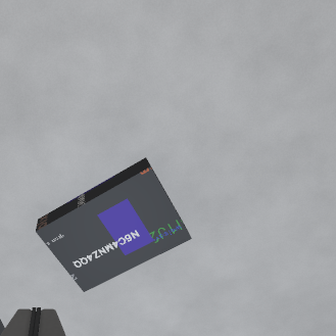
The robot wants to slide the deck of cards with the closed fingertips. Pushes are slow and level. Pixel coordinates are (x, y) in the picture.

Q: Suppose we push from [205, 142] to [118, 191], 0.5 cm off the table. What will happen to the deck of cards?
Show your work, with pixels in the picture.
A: In the picture, it goes mostly left.
The center of mass is at [113, 228].
The push's line passes above the center of mass.
Pushing left, above the center of mass, turns it counterclockwise.
Answer: It slides, and turns counterclockwise by about 20° (seen from above).
